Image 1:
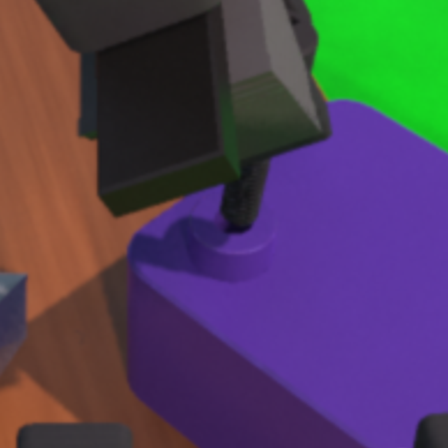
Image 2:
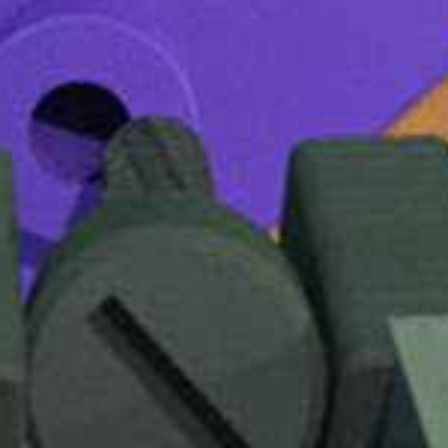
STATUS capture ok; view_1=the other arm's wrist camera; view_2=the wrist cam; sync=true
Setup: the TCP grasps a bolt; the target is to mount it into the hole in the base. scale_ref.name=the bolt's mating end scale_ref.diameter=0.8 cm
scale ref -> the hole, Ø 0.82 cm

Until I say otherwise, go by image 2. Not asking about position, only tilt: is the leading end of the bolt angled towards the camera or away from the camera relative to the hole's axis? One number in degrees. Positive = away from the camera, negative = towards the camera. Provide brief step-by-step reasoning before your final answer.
If it were straight, the bolt would be seen about 18° from end-on
It's seen about 13° from end-on
Its back end leans 18 - 13 = 5° towards the camera, so its leading end points away from the camera
Final answer: 5

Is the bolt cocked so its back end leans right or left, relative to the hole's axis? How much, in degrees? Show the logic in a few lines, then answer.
Leading end at (156, 166)
30 mm back along its center line: (163, 290)
If it were straight, that would be at (168, 337)
The difference has a component of 4.1 px left
At about 17.64 px/mm, that's 4.1 / 17.64 = 0.2 mm
Its back end leans asin(0.2 / 30) = 0° that way
Final answer: 0°
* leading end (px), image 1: (238, 212)
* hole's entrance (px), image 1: (233, 220)
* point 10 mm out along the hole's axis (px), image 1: (236, 185)
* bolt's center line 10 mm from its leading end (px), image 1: (246, 175)
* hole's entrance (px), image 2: (80, 132)
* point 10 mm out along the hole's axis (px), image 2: (78, 174)
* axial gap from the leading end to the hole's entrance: 8.1 mm
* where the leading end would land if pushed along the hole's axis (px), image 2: (153, 132)
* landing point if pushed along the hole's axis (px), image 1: (236, 240)

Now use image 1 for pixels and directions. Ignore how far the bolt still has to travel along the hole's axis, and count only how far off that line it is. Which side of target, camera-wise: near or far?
Near.
